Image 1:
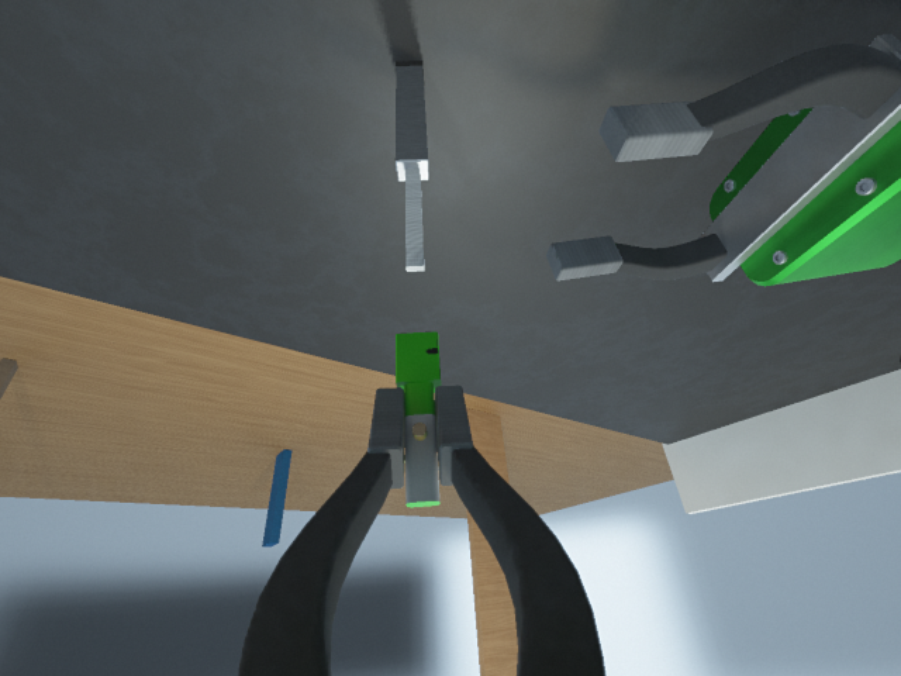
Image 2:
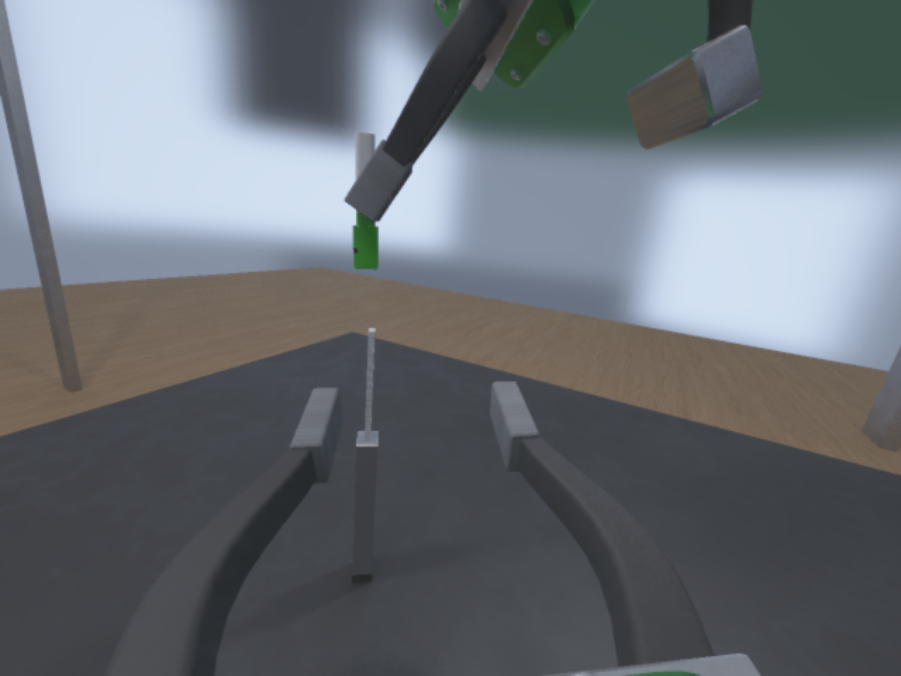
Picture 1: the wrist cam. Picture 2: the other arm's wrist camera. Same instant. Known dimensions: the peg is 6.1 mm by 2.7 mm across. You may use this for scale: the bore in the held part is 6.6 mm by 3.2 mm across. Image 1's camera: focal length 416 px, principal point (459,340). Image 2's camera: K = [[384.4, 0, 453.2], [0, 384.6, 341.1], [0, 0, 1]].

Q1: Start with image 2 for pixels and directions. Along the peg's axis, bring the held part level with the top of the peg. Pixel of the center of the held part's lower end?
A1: (364,329)

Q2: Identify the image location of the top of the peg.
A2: (371,329)

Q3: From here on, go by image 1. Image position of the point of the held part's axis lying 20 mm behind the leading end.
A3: (419,399)

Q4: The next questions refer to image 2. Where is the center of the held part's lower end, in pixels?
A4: (366,267)

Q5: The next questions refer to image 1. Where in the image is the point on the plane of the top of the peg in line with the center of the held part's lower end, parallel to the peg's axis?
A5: (416,275)

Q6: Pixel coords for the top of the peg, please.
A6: (415,268)

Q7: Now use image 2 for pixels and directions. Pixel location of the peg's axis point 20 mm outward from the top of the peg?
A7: (373,283)

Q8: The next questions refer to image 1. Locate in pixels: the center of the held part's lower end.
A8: (417,339)

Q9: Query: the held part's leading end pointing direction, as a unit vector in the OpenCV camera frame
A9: [-0.08, -0.86, 0.50]

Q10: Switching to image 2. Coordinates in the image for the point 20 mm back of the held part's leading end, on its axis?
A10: (365,216)

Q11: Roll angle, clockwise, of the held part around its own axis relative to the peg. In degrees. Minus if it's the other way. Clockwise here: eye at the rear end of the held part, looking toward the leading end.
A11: 0.5

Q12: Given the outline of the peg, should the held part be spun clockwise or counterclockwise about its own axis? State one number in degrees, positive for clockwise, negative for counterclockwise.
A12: -0.5
